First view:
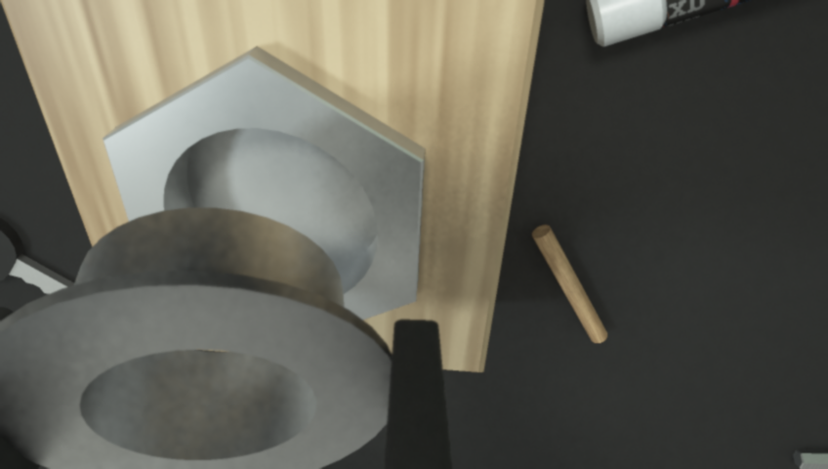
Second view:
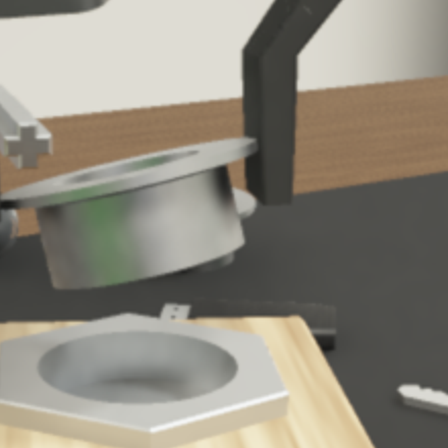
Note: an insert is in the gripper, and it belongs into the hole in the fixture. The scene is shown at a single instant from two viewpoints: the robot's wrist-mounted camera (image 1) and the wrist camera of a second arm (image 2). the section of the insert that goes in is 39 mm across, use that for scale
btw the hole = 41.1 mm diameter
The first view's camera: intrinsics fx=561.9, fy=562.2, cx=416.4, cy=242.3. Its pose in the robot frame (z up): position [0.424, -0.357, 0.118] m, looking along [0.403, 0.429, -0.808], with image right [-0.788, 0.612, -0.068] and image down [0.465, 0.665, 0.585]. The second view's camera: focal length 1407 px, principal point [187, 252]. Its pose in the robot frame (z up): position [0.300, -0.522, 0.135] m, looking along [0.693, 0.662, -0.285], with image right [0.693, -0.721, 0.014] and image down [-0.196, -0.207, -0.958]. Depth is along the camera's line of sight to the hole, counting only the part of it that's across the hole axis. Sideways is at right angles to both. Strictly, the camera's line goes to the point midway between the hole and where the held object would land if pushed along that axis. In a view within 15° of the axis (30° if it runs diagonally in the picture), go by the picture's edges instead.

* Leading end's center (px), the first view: [218, 299]
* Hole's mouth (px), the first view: [271, 227]
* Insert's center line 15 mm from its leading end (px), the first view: [208, 383]
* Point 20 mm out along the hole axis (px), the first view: [237, 297]
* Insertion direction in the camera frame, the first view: [0.07, -0.58, 0.81]
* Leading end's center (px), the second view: [148, 262]
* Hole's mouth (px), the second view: [137, 365]
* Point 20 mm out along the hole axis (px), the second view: [138, 271]
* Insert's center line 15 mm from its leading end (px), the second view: [131, 189]
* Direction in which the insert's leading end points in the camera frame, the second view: [0.22, 0.97, 0.14]
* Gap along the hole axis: 22.3 mm
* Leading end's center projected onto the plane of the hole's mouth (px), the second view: [148, 367]
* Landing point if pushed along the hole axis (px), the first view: [260, 220]
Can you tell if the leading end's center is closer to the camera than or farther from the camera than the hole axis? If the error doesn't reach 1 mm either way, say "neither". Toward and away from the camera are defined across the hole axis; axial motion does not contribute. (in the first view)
neither
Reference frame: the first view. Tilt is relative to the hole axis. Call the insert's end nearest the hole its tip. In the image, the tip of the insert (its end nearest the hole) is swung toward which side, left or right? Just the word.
left
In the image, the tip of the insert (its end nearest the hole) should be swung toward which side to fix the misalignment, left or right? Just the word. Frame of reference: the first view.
right
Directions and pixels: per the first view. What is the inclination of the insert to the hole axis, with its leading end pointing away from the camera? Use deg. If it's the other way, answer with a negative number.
-3
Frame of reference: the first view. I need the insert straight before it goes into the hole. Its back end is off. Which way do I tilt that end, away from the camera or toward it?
Toward the camera.
